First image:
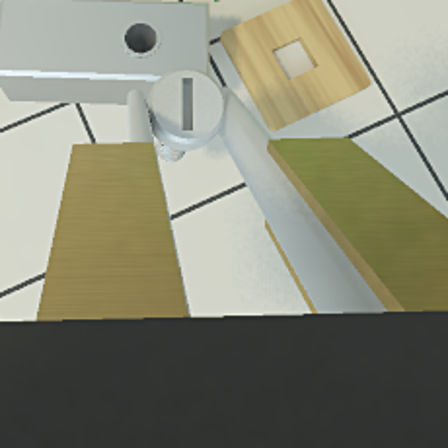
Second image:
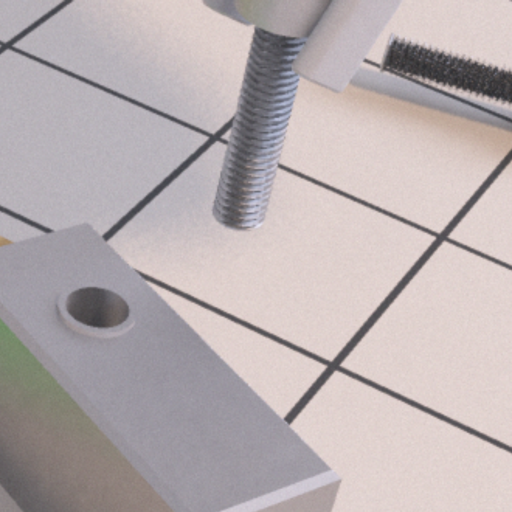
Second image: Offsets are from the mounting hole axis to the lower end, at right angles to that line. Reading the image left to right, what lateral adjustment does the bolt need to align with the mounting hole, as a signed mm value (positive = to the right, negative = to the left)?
-21.0 mm
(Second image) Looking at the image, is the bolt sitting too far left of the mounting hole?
No
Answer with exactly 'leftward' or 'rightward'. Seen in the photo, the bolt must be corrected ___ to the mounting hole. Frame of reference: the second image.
leftward
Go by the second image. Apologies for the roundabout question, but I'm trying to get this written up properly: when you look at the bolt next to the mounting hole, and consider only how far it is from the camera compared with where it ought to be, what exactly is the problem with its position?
It's too far from the camera
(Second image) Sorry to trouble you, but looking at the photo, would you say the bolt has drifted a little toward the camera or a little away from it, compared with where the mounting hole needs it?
away
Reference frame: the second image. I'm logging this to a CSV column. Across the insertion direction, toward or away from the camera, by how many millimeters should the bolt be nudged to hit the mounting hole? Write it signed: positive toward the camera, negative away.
33.9
